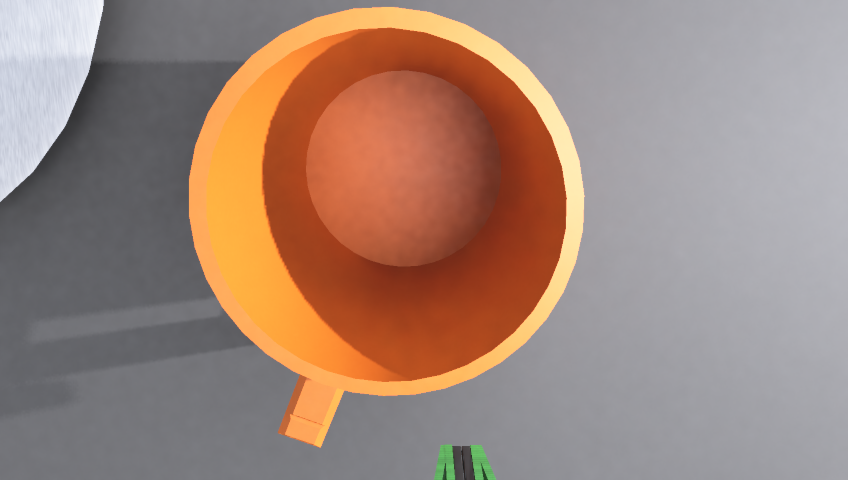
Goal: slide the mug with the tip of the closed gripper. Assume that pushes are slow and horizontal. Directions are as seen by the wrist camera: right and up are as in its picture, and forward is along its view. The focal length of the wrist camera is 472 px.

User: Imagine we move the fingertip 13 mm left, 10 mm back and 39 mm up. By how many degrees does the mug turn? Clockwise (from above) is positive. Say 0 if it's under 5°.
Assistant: 0

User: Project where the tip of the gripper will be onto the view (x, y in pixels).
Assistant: [409, 311]

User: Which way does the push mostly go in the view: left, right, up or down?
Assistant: up

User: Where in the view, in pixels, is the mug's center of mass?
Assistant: [392, 204]
